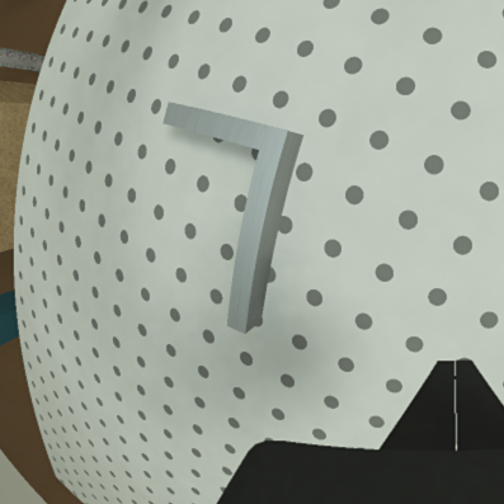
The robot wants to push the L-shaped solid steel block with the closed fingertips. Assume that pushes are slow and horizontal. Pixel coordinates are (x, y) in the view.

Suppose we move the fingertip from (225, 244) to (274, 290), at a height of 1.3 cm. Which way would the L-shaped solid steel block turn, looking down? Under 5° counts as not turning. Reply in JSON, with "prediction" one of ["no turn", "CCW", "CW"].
{"prediction": "CCW"}
